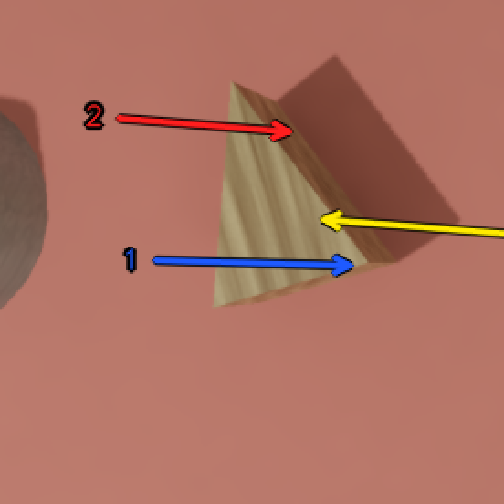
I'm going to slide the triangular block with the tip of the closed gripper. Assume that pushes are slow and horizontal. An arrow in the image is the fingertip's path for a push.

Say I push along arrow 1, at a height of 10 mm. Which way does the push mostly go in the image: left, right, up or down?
right

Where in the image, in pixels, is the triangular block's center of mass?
[292, 219]

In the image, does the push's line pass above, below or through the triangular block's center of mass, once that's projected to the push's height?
Below it

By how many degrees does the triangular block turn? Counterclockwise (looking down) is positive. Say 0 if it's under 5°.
68
